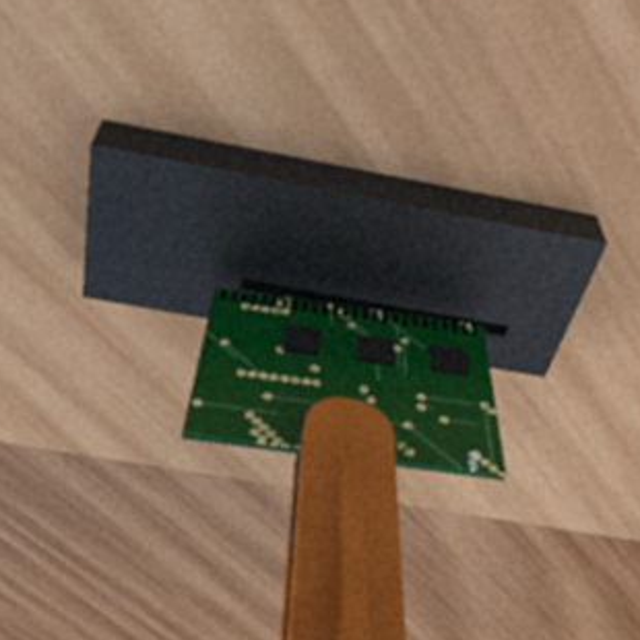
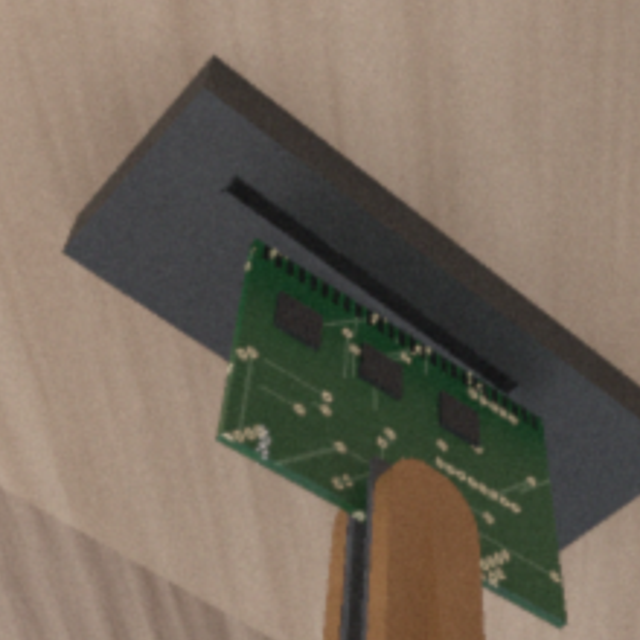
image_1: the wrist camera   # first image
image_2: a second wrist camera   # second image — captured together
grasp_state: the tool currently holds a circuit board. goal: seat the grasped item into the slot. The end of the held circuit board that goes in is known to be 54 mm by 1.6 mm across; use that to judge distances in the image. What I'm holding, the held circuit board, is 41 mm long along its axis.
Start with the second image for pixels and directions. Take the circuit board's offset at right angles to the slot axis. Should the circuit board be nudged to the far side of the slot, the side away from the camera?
No
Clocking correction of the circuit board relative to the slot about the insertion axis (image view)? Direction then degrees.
CW 3 deg
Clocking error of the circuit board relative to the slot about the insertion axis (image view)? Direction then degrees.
CCW 3 deg
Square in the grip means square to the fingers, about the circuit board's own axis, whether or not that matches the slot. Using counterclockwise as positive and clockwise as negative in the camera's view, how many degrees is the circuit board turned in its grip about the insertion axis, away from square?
+3°
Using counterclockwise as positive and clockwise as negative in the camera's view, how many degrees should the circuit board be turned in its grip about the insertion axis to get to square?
-3°
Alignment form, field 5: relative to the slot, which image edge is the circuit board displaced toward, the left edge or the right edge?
Right edge
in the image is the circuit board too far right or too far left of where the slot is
too far right
